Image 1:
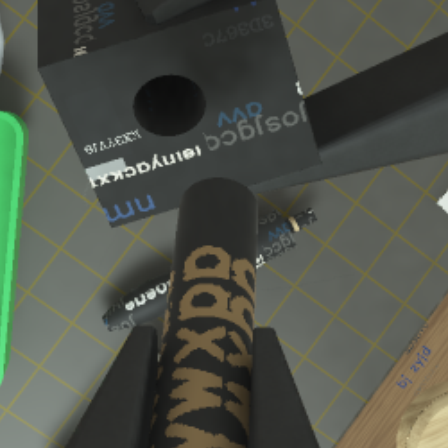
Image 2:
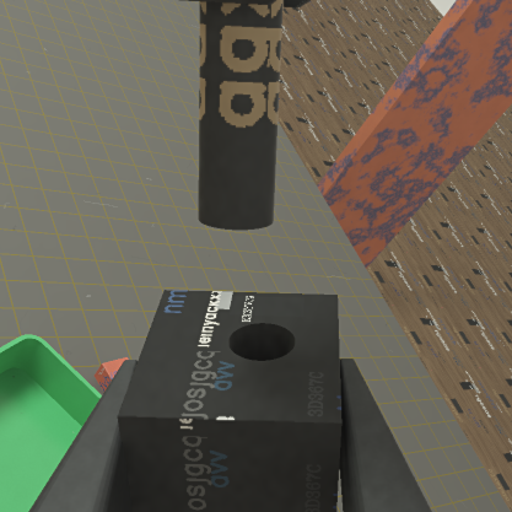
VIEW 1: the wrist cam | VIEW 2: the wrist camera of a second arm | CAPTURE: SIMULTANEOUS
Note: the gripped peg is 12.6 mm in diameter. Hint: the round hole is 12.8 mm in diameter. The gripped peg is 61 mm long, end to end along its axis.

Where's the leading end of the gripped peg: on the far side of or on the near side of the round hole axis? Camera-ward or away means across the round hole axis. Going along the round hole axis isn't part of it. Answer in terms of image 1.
far side

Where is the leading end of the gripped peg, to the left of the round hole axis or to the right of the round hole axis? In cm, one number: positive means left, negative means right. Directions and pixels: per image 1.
-0.5

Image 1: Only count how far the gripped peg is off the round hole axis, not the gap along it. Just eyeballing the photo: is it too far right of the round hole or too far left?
It's too far right.

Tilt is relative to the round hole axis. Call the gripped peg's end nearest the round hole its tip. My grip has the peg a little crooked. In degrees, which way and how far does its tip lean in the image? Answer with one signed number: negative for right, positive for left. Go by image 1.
-10°
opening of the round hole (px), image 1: (169, 106)
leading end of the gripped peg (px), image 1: (219, 209)
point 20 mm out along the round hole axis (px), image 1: (180, 172)
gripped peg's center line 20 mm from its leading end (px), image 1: (211, 295)
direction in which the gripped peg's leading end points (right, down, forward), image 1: [-0.02, -0.62, 0.79]
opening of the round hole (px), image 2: (261, 341)
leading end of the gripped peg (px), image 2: (236, 219)
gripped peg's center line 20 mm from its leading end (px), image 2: (239, 97)
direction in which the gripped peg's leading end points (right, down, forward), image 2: [-0.05, 0.93, 0.35]
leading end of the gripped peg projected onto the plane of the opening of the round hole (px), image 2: (240, 353)
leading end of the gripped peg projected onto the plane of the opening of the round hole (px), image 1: (199, 115)

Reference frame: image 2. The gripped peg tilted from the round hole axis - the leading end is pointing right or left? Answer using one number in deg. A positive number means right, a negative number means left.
-3

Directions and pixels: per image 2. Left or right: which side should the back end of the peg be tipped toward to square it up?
Left

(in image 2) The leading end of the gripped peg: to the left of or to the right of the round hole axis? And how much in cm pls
0.4 cm left

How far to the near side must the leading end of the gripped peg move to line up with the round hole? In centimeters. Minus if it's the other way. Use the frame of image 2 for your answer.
-0.4

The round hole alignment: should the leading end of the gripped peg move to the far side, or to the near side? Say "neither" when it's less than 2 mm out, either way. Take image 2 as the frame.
far side
